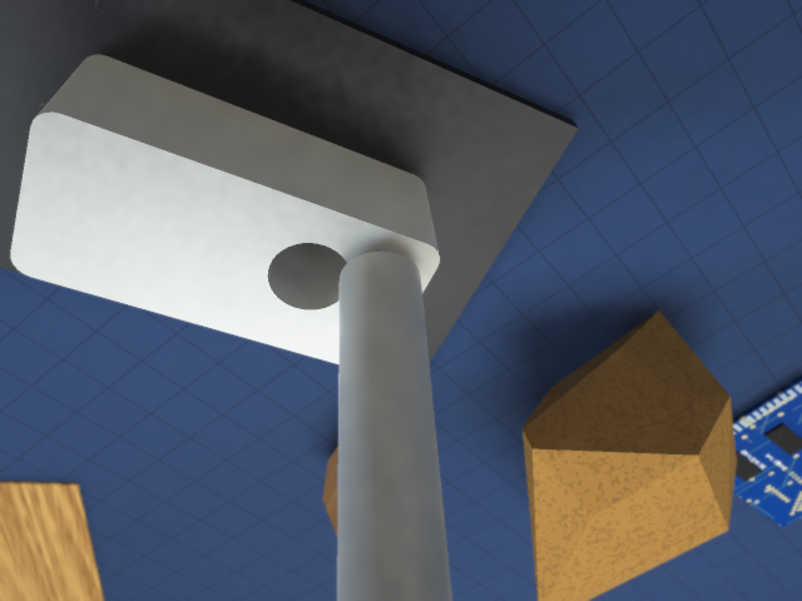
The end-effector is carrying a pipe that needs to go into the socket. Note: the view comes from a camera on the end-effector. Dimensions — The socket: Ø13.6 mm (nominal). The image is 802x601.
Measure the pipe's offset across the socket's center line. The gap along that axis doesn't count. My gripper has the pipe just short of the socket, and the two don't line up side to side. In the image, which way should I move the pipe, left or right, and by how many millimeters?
Left, 11.5 mm
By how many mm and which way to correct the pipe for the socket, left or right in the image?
11.5 mm left
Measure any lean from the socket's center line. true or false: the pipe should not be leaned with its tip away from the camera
false
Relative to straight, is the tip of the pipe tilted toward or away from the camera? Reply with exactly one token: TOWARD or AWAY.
TOWARD
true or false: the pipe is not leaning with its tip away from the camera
true
